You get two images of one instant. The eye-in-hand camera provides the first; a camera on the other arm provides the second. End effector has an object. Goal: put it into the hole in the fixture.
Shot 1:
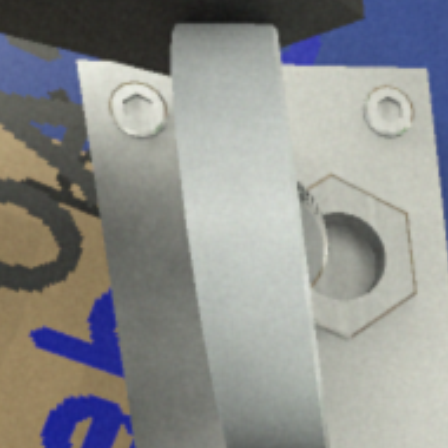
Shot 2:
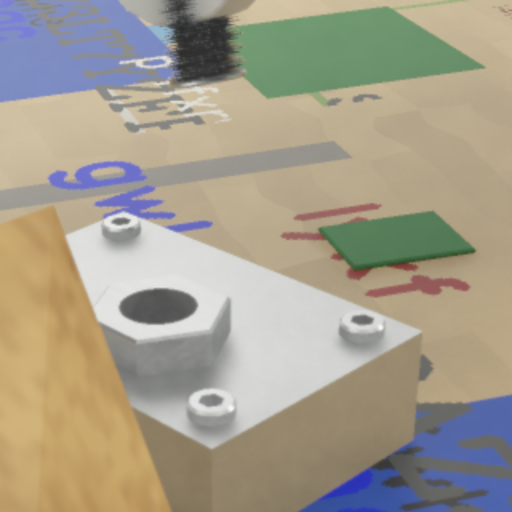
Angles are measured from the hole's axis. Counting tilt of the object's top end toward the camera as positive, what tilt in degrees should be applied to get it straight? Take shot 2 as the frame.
15°

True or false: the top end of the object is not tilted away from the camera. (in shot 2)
False

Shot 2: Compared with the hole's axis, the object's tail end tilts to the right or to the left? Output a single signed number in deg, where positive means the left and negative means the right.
8

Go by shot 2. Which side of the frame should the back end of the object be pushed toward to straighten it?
Right

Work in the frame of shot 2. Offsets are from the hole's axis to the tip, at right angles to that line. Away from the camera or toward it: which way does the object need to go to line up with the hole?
toward

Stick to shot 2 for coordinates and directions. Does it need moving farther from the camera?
No.
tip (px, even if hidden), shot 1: (266, 224)
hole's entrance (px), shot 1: (341, 256)
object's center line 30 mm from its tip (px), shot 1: (260, 289)
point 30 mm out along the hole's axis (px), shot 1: (375, 217)
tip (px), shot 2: (207, 82)
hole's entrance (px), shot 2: (158, 306)
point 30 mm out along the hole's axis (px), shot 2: (151, 76)
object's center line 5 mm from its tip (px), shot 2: (201, 39)
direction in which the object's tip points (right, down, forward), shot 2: [0.17, 0.94, 0.31]
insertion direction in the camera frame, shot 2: [0.06, 0.83, 0.55]
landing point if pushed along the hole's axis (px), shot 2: (209, 282)
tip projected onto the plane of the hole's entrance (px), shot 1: (257, 259)

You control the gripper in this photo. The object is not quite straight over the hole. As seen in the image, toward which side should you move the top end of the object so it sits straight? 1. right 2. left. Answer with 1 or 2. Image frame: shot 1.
1

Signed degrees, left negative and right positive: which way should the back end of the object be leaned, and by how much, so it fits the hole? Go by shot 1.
+3°
